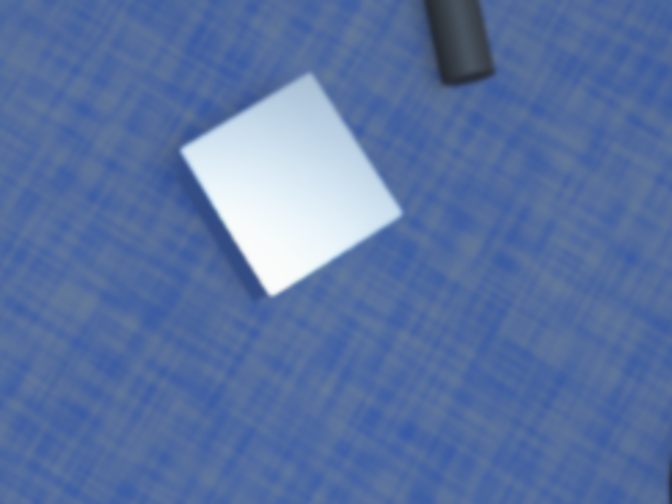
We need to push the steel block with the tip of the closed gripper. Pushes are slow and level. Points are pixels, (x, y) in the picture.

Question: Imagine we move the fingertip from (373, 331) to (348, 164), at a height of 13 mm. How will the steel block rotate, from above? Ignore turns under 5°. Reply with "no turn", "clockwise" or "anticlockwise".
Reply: anticlockwise
